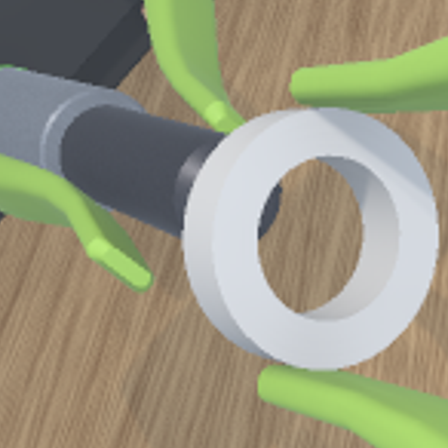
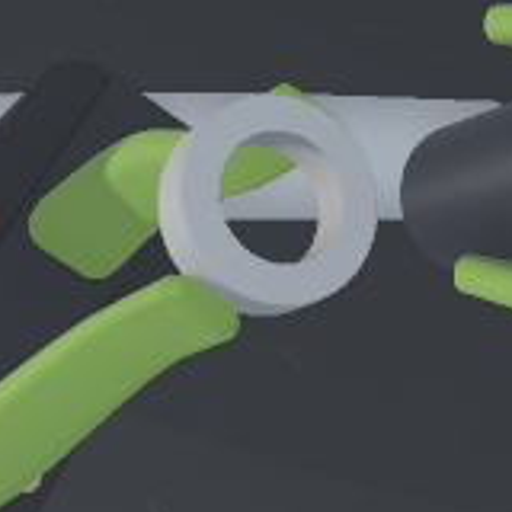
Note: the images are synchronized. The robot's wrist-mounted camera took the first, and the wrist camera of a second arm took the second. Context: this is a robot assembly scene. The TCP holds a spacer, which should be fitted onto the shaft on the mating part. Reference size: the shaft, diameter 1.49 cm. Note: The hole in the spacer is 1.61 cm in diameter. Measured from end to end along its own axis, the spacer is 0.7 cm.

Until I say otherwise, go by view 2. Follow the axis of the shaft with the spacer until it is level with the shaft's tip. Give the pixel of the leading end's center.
[399, 155]
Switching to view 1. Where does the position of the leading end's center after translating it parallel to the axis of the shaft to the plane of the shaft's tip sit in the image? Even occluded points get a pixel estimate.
[179, 191]
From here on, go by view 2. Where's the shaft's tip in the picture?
[457, 200]
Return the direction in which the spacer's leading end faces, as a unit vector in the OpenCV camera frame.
[0.53, -0.32, -0.79]
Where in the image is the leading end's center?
[283, 196]
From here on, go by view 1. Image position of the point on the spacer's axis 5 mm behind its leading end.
[320, 237]
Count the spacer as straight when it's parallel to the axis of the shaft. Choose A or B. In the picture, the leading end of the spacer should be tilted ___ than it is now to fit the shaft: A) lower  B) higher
B
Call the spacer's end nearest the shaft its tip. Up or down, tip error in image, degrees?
Down 7°
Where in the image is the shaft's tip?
[235, 197]
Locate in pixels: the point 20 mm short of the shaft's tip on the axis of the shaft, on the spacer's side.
[311, 223]
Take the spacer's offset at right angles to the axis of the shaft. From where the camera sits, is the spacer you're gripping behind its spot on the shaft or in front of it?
In front
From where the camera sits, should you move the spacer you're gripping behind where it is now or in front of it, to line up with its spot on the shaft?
Behind
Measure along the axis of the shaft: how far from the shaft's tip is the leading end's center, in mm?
30.7 mm
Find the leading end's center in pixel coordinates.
[296, 234]
